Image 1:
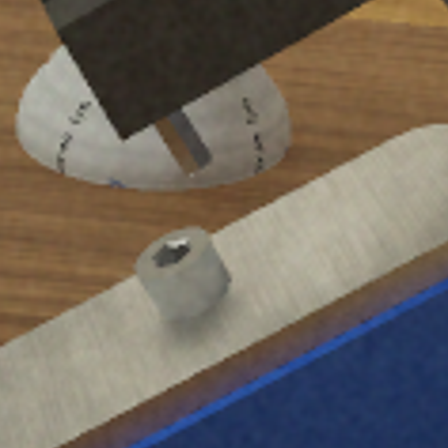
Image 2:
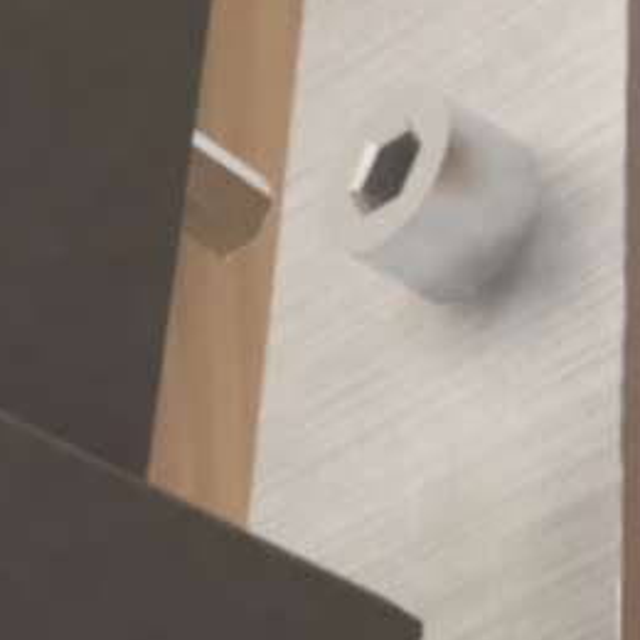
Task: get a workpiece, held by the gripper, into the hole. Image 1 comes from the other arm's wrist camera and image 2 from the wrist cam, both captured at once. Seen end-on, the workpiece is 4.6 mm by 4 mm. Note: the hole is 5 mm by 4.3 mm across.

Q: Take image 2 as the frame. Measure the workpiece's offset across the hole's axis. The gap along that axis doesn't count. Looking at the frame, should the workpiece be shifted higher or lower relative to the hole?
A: Higher

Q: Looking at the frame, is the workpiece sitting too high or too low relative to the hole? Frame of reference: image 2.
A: Too low

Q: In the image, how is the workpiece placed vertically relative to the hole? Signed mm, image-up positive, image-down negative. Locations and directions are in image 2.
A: -6 mm

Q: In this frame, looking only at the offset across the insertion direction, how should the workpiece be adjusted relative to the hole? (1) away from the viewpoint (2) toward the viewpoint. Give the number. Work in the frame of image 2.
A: 1

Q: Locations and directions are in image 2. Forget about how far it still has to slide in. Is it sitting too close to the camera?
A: Yes

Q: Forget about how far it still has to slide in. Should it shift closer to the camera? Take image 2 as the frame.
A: No

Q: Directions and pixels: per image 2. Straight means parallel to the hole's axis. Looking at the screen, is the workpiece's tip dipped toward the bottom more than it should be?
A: Yes

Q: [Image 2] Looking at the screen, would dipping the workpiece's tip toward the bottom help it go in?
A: No
